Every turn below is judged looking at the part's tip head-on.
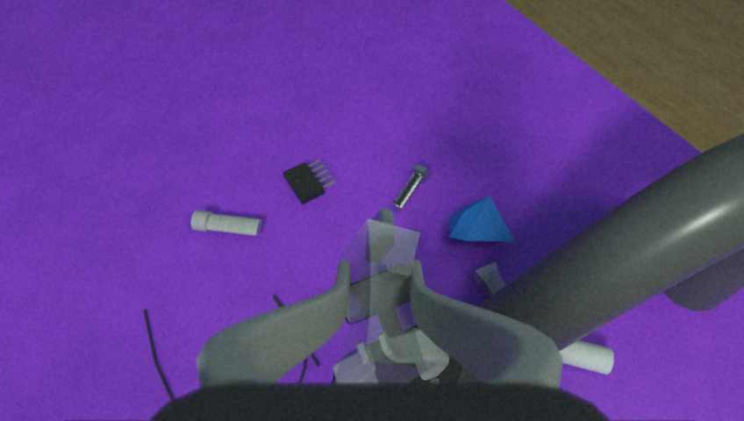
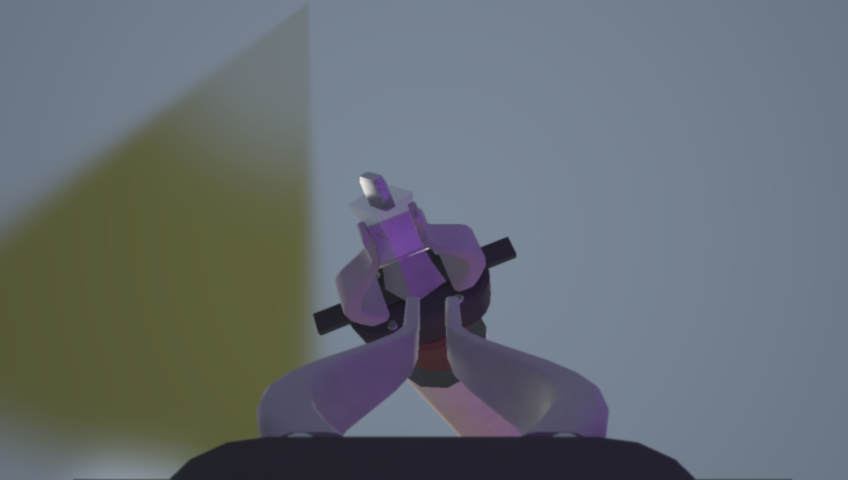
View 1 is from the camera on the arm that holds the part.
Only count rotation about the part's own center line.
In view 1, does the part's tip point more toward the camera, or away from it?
away

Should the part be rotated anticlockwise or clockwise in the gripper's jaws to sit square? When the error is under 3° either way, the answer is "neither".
clockwise

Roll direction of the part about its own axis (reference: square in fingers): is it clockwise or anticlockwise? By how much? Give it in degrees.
25° anticlockwise
